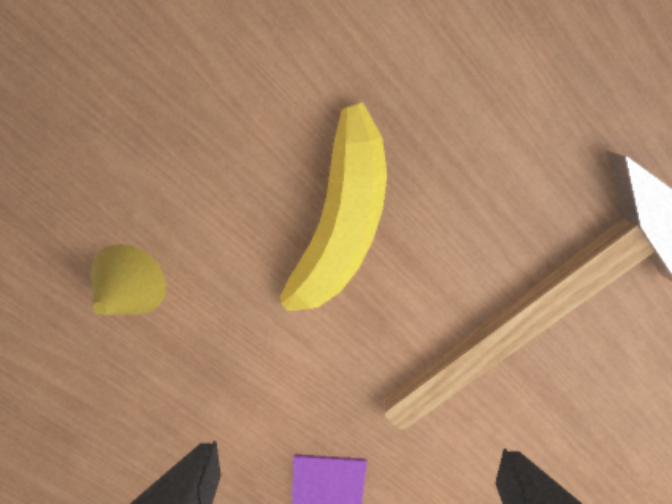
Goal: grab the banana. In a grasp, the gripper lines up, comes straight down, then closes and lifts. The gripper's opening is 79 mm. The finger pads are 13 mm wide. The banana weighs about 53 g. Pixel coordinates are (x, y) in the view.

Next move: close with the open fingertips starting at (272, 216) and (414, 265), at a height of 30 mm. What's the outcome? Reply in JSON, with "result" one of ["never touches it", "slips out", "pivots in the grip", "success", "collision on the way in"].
{"result": "never touches it"}
